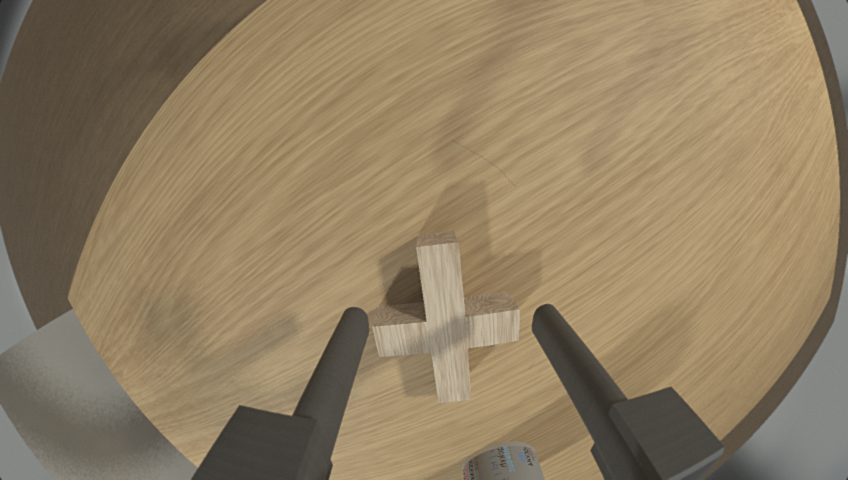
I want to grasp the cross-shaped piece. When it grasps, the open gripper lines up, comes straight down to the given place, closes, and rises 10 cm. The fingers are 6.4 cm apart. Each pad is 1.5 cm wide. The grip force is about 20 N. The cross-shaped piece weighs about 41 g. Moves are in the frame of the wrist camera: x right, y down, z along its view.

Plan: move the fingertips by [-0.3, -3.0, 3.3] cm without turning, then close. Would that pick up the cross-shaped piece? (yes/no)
yes

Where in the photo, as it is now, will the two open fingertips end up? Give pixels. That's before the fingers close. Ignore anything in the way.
[373, 243] and [504, 243]

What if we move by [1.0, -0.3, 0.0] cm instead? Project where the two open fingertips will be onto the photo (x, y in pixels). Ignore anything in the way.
[395, 315] and [554, 310]

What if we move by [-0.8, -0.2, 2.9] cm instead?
[363, 302] and [495, 301]

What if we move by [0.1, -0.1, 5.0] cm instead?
[386, 297] and [502, 296]

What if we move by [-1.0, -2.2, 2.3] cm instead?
[355, 262] and [495, 261]

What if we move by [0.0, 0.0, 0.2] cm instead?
[370, 321] and [530, 319]

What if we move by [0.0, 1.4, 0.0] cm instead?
[370, 355] and [529, 351]

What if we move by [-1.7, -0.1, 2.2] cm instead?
[341, 307] and [480, 307]
